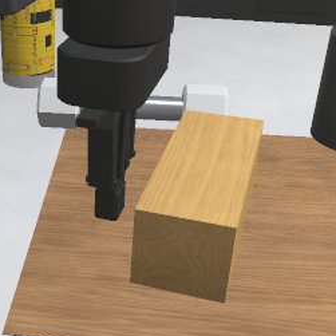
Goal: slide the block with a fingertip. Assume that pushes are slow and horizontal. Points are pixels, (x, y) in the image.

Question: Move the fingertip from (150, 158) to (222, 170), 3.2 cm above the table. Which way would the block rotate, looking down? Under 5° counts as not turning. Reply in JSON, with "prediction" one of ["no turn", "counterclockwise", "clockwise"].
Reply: {"prediction": "clockwise"}
